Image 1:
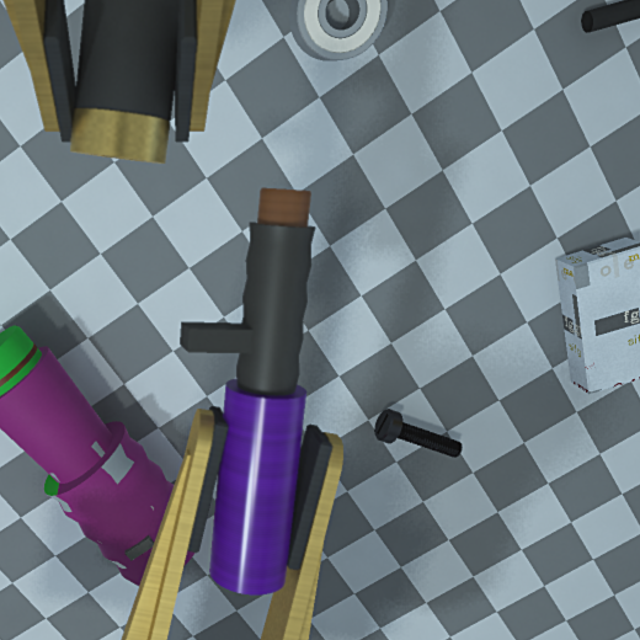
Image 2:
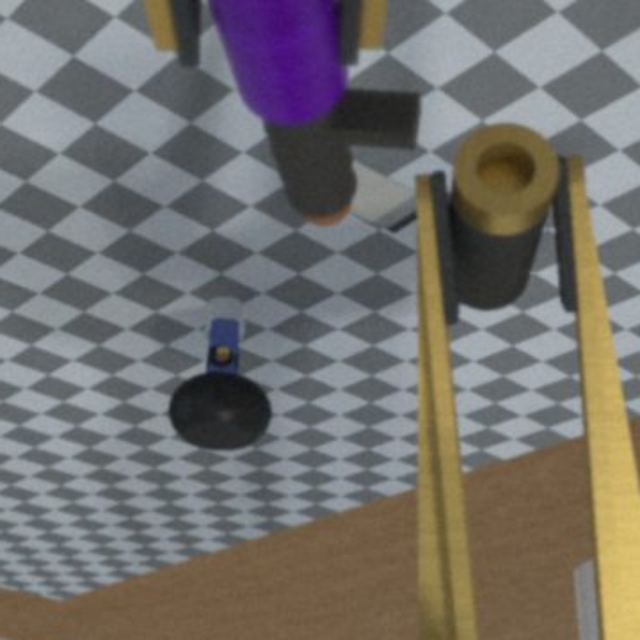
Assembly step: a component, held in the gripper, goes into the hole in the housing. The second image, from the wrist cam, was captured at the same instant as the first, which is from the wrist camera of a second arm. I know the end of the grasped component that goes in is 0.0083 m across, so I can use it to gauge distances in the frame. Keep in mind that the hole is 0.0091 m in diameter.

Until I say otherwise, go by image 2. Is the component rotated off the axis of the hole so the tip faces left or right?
right
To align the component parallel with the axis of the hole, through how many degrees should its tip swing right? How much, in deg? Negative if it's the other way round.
-4
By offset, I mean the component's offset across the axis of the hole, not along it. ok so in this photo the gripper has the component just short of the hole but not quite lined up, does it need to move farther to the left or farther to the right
farther to the right
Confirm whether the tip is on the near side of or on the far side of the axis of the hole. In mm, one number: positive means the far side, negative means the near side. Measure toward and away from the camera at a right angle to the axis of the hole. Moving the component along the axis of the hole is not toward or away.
-7.7
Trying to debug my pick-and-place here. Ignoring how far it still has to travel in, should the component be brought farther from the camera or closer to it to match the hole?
Farther
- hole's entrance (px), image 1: (117,157)
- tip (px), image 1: (285,189)
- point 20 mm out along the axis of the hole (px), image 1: (104,274)
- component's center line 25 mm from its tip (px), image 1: (270,338)
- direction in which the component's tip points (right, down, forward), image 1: [0.06, -0.97, -0.23]
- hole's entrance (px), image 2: (505,168)
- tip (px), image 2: (325,203)
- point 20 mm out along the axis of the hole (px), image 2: (520,94)
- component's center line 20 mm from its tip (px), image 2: (307,134)
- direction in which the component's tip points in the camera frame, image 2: [0.14, 0.31, 0.94]
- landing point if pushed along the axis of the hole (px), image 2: (326,208)
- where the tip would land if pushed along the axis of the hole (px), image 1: (287,178)
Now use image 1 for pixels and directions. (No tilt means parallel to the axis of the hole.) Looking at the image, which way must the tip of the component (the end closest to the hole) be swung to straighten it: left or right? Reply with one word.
right
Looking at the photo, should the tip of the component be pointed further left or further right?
It should be pointed further right.
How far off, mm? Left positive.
-28.4 mm
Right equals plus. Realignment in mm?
-28.4 mm
